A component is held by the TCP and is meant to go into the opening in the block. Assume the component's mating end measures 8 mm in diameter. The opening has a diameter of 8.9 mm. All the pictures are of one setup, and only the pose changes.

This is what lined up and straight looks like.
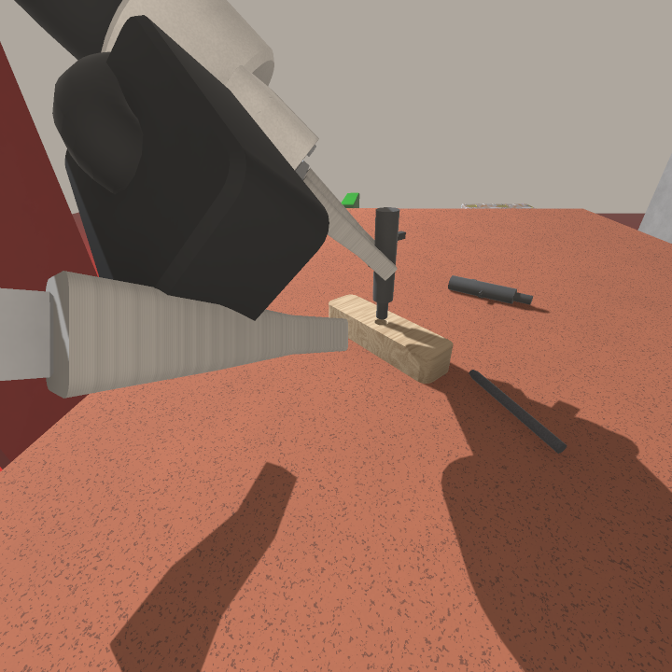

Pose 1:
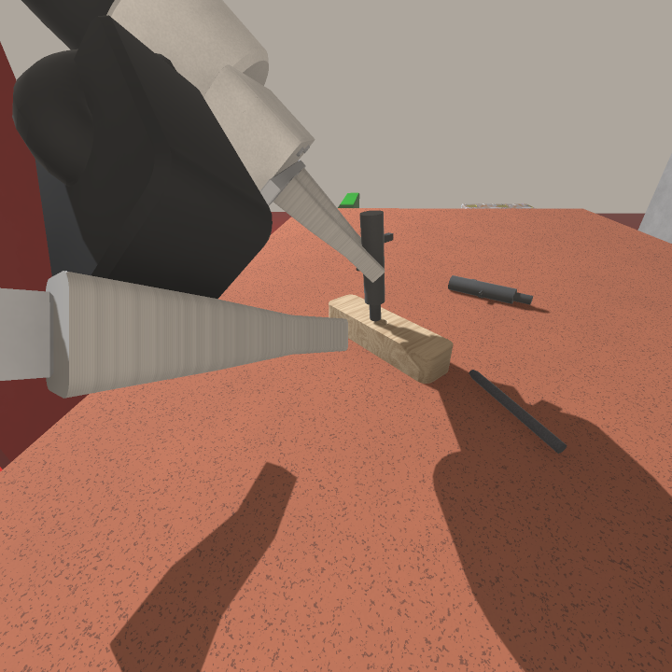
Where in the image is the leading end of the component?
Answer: (375,318)
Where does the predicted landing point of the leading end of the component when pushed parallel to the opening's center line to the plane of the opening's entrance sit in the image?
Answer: (375,321)
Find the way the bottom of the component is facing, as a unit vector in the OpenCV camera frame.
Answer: [0.09, 0.85, 0.52]
